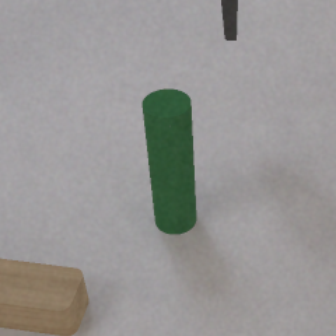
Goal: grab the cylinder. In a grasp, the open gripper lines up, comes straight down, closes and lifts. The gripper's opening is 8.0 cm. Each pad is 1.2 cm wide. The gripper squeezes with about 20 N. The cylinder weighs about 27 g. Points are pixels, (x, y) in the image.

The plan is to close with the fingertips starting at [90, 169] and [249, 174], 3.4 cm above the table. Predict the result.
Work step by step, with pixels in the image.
Way in: clear.
The fingers overlap it by 4.3 cm from their tips.
Width at the pads: 2.2 cm
Once gripped, the pads press on it head-on.
Weight: about 27 g
Center of mass: [171, 165], 0.0 cm horizontally from the middle of where it's gripped
The pads can hold that.
Answer: It's held firmly, and lifts cleanly.
